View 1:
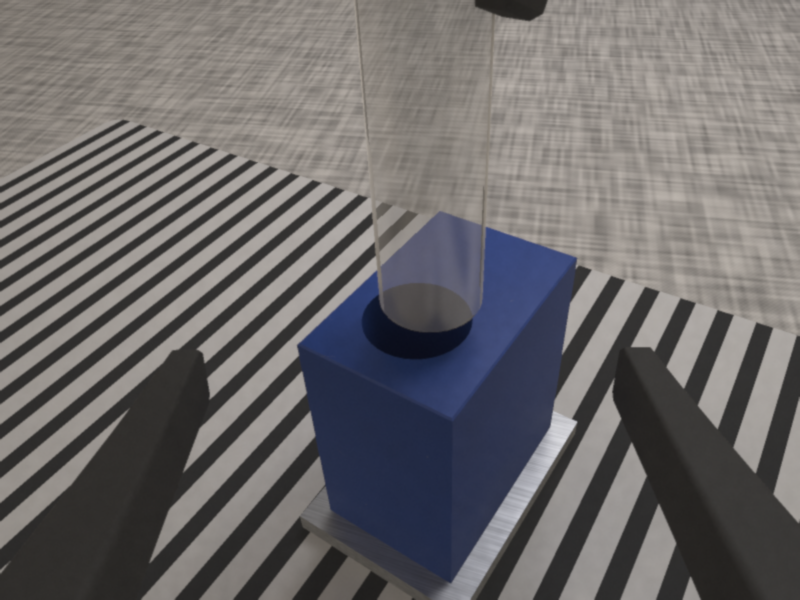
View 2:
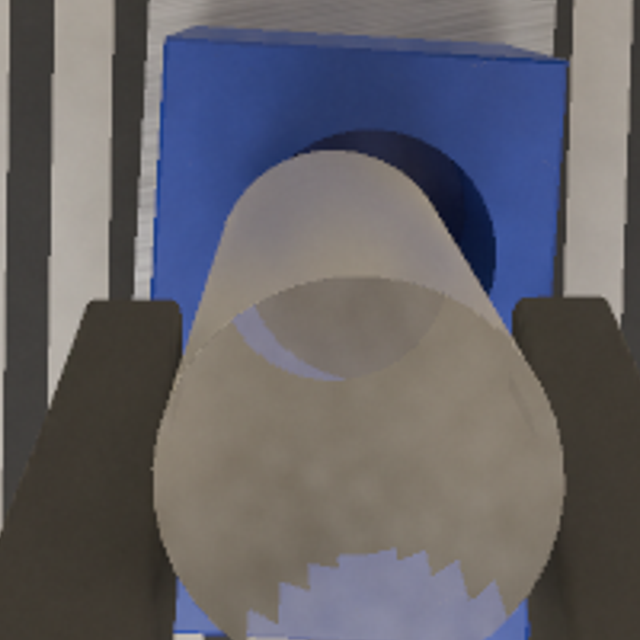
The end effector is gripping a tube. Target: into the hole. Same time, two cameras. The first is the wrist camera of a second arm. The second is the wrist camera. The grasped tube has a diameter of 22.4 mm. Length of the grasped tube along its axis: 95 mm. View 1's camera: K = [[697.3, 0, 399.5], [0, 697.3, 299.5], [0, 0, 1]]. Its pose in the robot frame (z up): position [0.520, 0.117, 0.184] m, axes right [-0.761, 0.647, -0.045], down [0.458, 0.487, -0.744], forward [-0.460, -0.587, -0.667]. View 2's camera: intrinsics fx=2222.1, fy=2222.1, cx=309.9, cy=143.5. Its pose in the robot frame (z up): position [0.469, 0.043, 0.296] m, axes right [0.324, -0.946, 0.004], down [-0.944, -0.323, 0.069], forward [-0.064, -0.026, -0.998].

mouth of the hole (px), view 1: [416, 318]
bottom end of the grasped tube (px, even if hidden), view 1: [430, 299]
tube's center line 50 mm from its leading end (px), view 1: [426, 82]
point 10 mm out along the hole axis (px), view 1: [415, 285]
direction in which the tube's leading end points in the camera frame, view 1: [0.04, 0.74, 0.67]
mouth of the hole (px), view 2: [370, 255]
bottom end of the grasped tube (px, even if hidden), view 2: [333, 264]
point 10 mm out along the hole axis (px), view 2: [373, 267]
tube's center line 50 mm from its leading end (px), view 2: [343, 347]
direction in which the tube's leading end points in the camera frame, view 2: [0.00, -0.07, 1.00]
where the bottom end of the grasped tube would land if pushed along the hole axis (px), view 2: [332, 255]
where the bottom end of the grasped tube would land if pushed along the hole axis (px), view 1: [431, 324]

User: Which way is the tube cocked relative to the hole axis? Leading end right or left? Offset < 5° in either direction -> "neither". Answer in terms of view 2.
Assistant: neither

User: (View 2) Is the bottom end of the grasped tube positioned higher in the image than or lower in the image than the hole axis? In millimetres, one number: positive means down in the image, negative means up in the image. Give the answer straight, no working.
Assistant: 0.0
